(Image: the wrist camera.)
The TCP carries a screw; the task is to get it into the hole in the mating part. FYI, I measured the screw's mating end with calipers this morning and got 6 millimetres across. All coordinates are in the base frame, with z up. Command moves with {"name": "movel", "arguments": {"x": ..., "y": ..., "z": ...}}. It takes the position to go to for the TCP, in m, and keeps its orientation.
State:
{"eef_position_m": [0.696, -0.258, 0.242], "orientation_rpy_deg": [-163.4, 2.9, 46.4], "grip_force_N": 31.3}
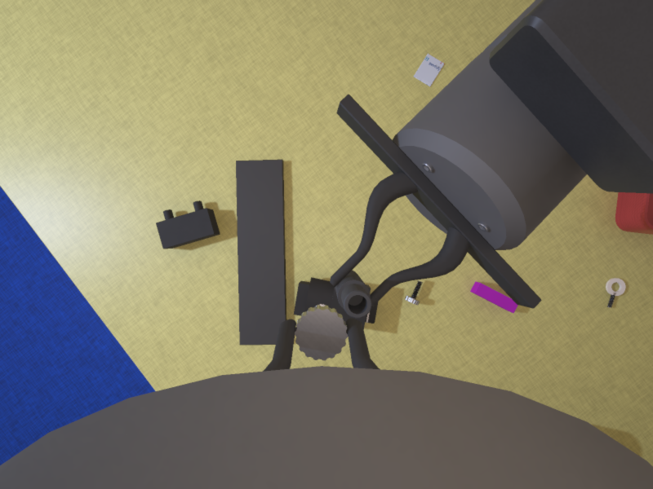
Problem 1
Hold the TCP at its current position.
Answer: {"name": "movel", "arguments": {"x": 0.696, "y": -0.258, "z": 0.242}}
